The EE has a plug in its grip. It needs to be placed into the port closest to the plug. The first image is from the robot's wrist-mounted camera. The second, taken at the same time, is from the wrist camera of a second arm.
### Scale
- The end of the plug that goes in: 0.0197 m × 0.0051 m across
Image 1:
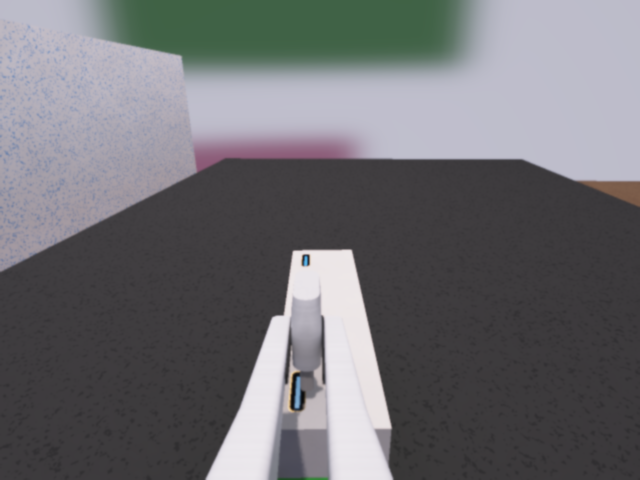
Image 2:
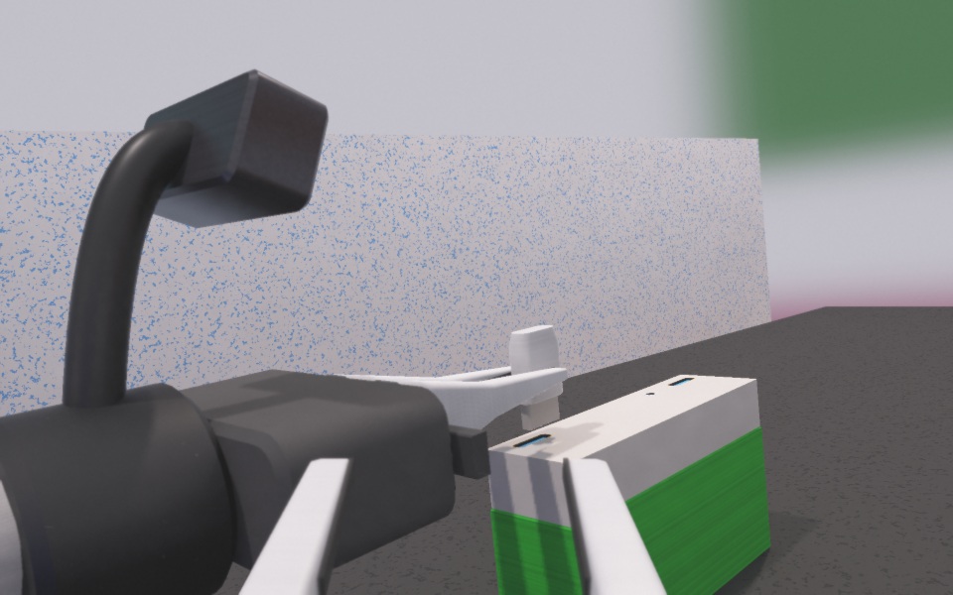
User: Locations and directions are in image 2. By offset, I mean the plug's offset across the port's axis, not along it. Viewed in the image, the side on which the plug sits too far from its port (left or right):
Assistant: Right
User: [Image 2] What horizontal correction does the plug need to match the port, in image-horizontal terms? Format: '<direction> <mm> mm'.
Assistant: left 4.4 mm
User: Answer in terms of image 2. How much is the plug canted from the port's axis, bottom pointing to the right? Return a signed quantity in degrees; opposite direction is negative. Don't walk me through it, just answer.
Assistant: 0
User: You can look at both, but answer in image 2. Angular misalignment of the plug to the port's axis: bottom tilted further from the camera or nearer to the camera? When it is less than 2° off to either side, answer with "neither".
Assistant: neither
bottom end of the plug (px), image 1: (307, 371)
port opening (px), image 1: (297, 390)
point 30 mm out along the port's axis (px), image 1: (295, 325)
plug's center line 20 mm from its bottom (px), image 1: (307, 329)
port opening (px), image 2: (532, 440)
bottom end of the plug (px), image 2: (541, 423)
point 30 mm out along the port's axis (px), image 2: (525, 368)
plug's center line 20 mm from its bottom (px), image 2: (536, 375)
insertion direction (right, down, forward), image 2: [0.10, 0.99, 0.07]
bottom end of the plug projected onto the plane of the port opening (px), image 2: (543, 440)
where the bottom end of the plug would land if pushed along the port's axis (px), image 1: (307, 385)
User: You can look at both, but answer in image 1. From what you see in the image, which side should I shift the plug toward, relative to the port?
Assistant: The left
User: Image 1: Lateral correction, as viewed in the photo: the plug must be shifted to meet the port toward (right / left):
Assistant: Left
